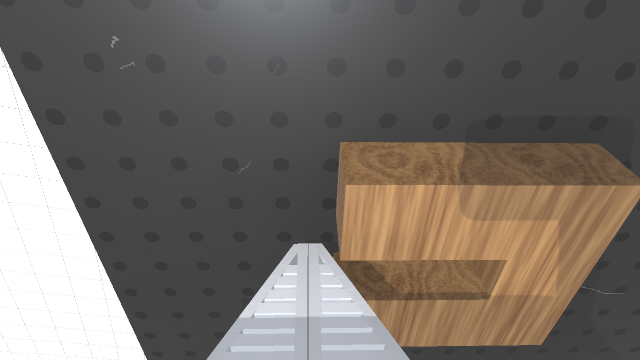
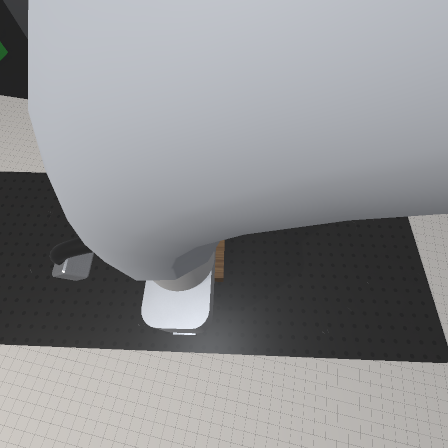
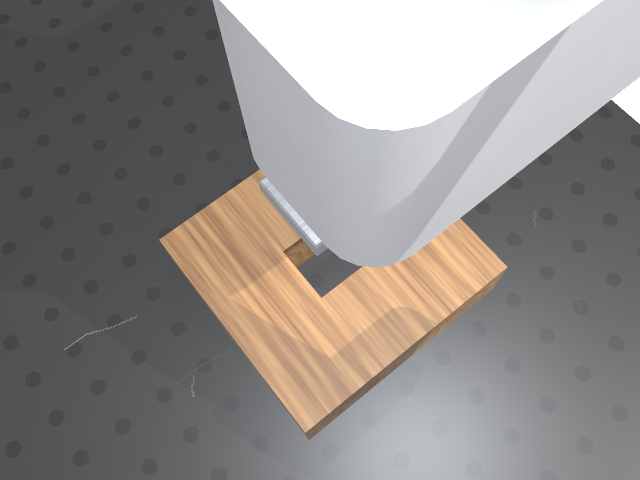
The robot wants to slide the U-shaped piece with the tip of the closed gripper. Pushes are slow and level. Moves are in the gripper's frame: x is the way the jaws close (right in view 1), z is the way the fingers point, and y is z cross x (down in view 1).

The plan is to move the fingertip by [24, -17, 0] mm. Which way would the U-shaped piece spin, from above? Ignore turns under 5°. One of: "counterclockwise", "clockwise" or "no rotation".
clockwise
